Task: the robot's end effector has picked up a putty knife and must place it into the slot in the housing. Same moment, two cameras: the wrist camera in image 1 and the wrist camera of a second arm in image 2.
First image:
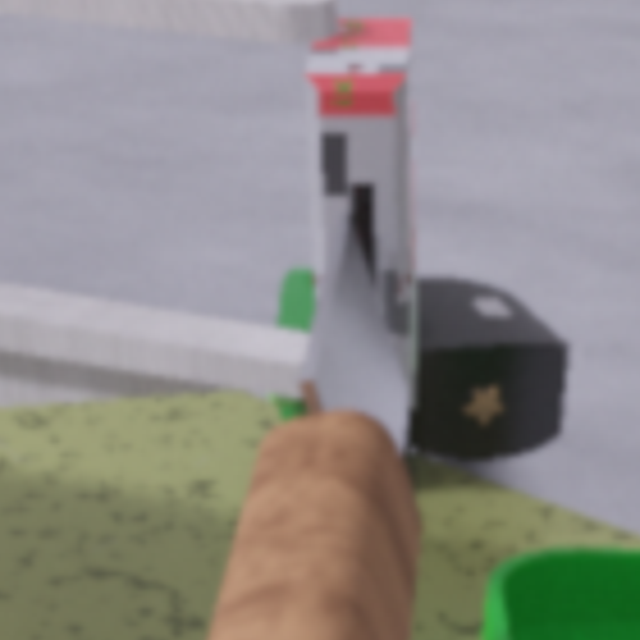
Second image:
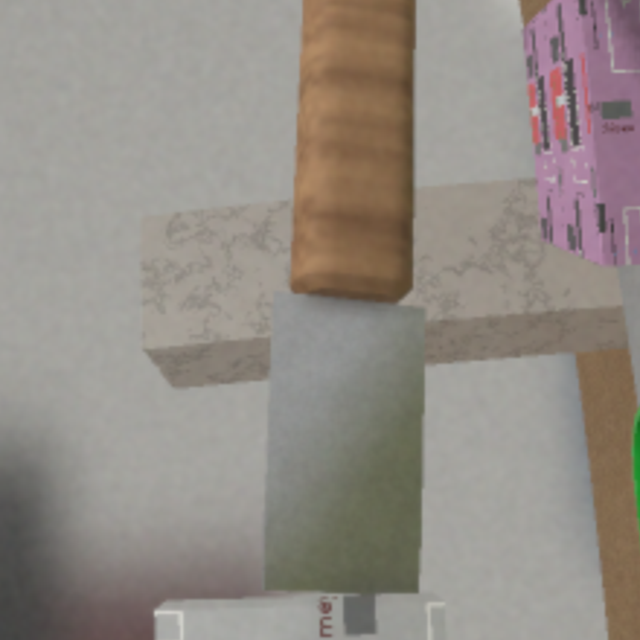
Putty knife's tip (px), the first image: (375,304)
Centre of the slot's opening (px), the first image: (364,286)
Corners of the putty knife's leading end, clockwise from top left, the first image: (342,213), (348,211), (407,390), (401,392)
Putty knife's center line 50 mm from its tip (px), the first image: (339,501)
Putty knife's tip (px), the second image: (341,593)
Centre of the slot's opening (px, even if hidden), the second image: (328,598)
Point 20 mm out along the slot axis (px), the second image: (324,469)
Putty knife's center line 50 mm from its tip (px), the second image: (351,279)
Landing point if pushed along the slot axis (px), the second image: (341,598)
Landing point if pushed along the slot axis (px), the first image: (375,302)
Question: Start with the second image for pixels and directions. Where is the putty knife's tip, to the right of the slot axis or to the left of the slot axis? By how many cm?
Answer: Right, 0.2 cm
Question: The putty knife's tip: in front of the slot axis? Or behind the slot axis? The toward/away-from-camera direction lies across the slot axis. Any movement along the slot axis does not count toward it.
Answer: Behind
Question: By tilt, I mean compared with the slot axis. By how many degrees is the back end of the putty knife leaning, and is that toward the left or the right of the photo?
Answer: 4°, toward the right.
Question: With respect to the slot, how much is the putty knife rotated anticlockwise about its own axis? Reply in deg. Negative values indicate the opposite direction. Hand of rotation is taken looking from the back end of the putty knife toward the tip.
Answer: 15
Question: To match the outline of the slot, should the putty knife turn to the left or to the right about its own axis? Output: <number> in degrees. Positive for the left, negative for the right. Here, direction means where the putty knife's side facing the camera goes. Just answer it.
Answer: 15
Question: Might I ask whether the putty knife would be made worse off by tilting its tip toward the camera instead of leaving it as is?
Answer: No
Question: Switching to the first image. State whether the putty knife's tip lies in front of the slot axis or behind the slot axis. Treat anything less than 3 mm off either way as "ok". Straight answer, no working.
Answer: ok
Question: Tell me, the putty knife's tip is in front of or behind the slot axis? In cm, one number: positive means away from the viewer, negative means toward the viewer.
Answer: 0.2
